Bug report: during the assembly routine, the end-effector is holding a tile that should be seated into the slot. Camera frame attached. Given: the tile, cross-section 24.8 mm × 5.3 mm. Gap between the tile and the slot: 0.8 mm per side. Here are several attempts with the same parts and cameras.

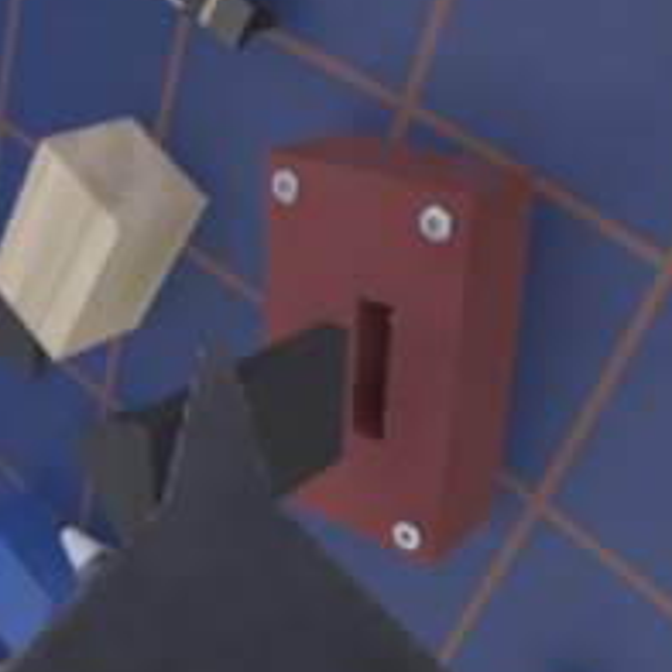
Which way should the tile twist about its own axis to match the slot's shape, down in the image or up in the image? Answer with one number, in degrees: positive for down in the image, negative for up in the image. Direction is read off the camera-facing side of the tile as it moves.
0
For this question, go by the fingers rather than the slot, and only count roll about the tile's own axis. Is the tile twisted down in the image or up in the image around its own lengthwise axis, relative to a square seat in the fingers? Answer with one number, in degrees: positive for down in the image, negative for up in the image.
0
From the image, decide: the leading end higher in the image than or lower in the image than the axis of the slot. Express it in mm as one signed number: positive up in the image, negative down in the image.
0
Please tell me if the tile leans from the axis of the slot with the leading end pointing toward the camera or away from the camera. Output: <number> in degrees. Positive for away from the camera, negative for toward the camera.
0
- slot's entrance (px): [370, 370]

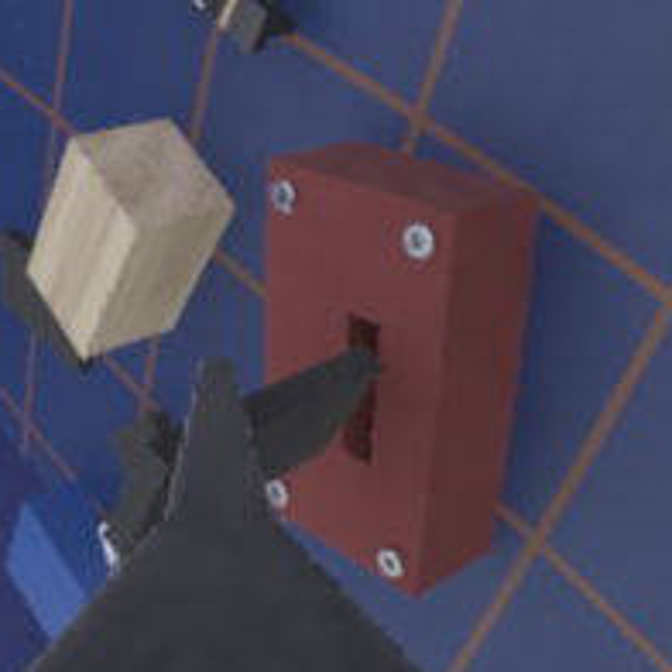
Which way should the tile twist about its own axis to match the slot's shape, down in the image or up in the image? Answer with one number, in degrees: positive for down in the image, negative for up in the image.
-30
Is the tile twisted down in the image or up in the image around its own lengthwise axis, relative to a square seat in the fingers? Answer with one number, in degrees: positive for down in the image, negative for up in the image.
30
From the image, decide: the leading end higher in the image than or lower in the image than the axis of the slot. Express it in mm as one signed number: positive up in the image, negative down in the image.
-1
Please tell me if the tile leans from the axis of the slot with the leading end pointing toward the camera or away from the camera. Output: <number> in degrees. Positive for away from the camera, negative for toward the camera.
3
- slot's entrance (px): [359, 390]

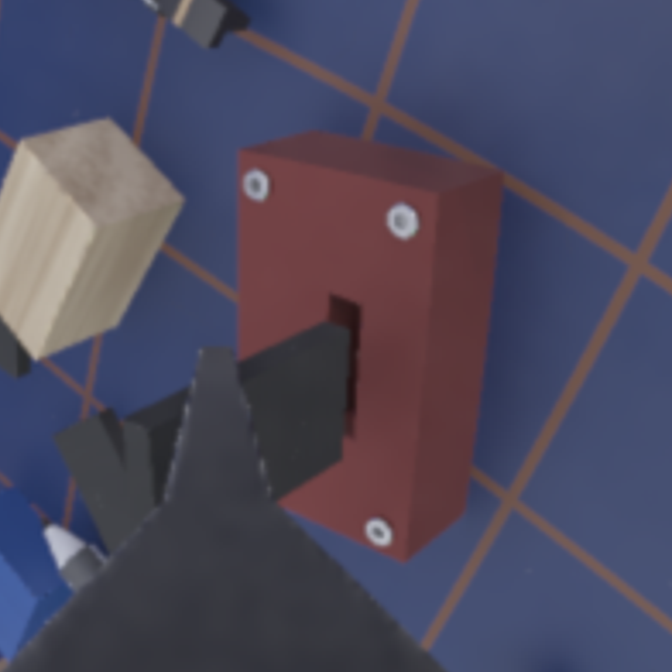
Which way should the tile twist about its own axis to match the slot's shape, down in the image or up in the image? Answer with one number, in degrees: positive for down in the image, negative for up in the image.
0
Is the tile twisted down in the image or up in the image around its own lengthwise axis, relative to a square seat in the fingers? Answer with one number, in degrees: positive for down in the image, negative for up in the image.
0
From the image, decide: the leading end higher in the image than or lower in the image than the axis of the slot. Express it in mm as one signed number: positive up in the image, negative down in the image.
-3
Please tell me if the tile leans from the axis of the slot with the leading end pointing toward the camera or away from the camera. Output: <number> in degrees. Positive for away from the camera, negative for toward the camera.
0
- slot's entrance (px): [341, 368]

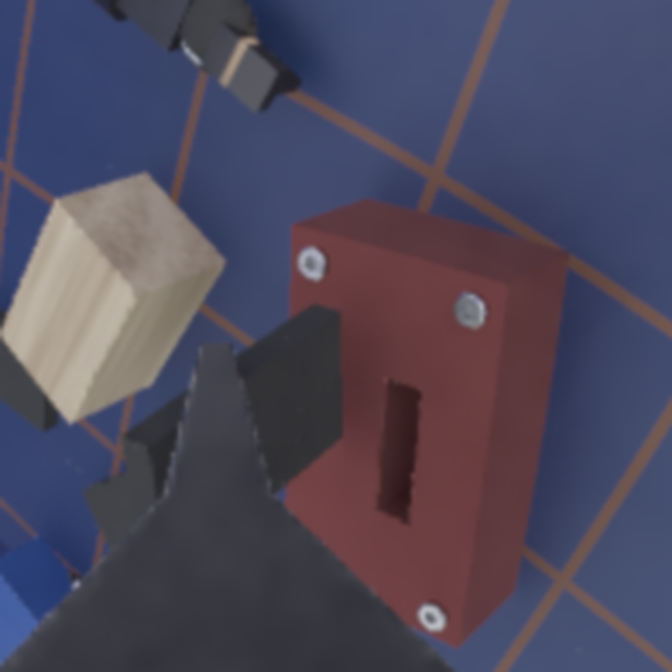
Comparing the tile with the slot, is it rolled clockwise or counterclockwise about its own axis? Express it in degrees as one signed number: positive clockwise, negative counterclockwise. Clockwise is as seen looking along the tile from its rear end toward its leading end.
0
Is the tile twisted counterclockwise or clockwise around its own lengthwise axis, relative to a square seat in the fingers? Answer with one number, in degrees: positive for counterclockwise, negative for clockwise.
0
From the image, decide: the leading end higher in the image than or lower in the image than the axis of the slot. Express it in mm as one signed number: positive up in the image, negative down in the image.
18
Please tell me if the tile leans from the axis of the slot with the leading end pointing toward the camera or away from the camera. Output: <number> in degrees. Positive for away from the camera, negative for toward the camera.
-3
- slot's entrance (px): [397, 453]
